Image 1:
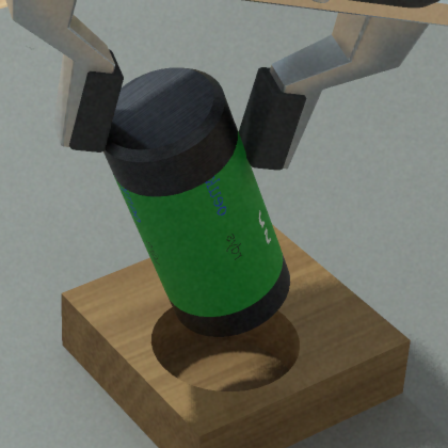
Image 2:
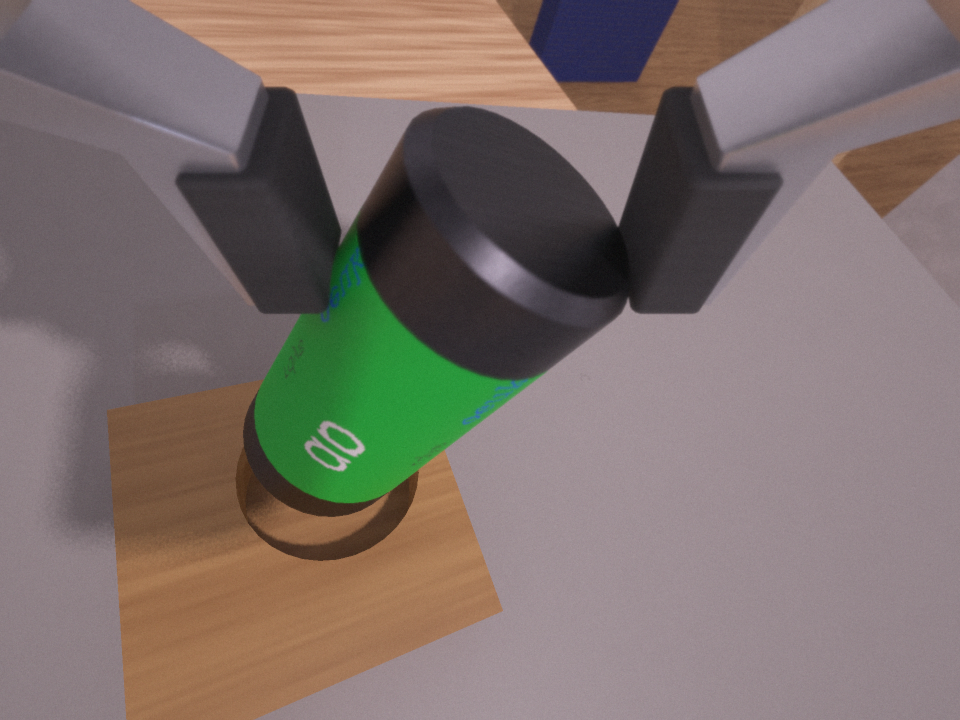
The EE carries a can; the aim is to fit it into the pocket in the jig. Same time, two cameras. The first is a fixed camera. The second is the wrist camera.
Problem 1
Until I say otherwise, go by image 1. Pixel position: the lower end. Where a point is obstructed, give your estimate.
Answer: (233, 294)
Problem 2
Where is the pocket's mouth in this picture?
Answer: (225, 341)
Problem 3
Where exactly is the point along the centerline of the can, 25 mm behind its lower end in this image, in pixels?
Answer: (206, 229)
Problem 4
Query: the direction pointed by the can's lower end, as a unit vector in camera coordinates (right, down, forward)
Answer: [0.34, 0.66, 0.67]
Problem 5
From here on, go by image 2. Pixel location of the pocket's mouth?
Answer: (331, 468)
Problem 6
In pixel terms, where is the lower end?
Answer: (325, 441)
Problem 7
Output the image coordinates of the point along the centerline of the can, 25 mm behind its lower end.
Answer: (378, 380)
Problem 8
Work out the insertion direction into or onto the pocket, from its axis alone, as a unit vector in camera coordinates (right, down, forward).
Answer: [-0.25, 0.52, 0.82]
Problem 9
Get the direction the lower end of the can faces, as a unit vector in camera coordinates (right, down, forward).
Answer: [-0.55, 0.50, 0.67]
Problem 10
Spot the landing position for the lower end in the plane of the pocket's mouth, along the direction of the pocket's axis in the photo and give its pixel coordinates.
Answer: (325, 467)
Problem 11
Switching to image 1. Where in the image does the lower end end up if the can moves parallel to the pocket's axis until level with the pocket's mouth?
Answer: (230, 340)
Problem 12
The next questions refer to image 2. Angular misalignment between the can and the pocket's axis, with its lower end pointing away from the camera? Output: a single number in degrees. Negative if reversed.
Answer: -1
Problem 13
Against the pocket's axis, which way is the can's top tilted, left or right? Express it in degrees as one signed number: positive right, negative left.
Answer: +20
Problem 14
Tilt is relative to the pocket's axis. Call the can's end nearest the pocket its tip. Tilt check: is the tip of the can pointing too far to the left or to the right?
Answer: left
